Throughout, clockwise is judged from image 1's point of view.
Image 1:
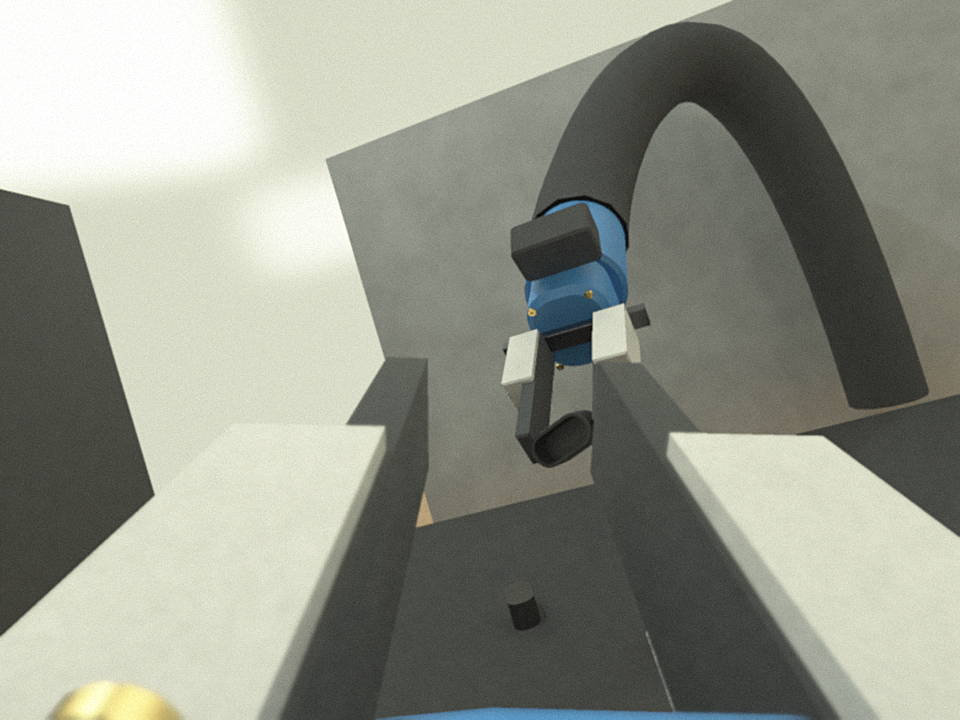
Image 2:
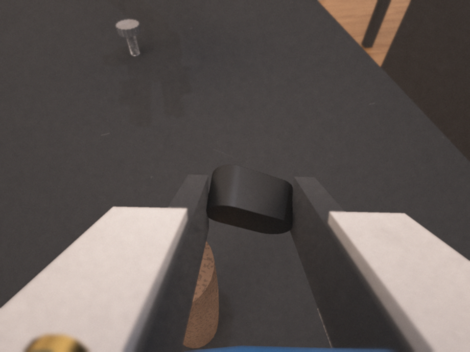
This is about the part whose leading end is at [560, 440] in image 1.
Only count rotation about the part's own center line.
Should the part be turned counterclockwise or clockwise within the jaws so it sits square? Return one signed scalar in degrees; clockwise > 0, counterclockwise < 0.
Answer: +22
